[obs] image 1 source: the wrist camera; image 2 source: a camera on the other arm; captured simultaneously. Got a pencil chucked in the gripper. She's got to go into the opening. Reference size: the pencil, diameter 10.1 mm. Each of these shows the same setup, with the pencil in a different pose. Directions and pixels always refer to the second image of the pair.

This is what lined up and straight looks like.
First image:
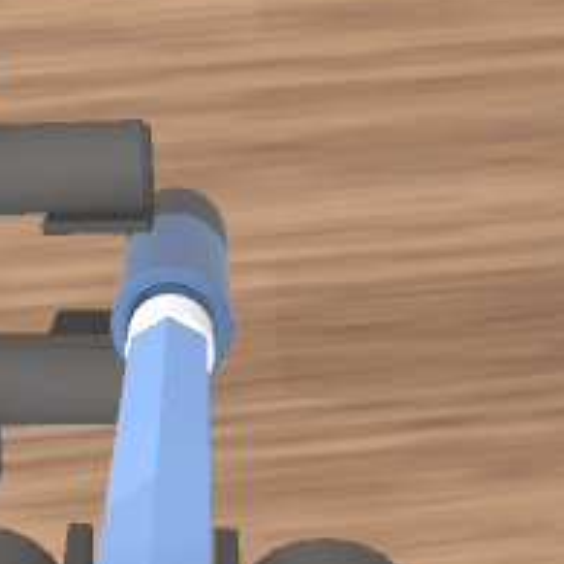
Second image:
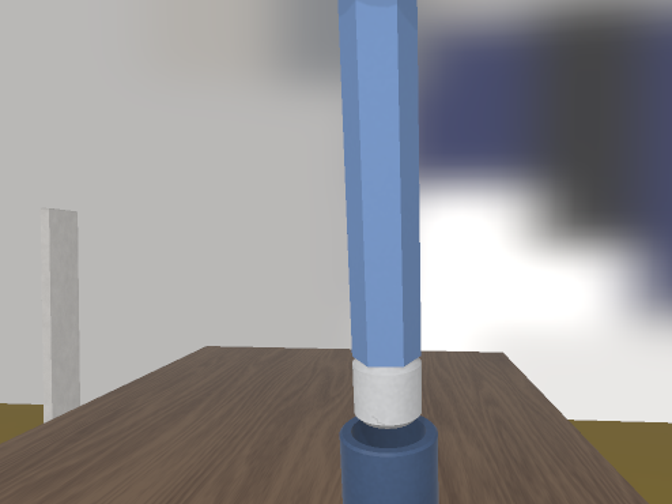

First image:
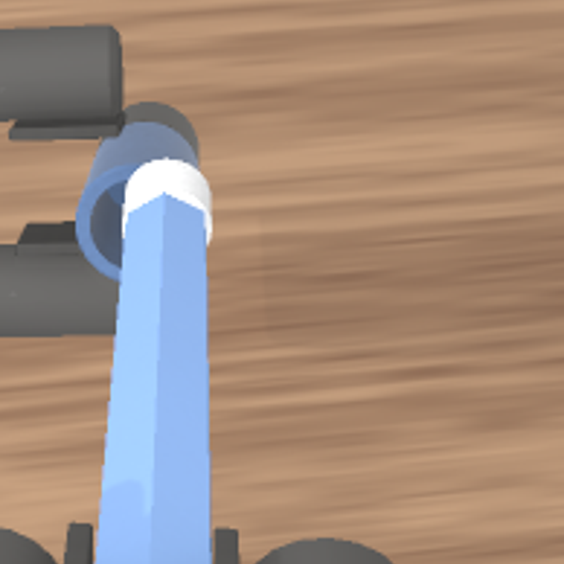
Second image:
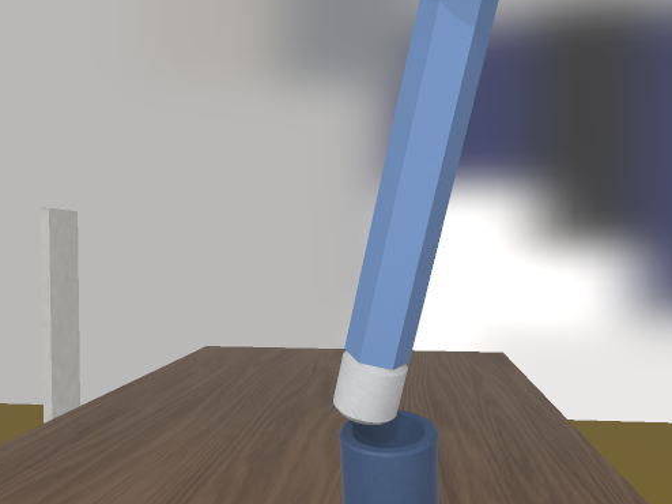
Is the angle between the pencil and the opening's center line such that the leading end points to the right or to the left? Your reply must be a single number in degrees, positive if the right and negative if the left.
-14

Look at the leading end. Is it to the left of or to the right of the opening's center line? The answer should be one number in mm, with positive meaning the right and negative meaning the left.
-3.7

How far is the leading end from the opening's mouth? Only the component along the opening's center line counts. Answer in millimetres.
1.1 mm
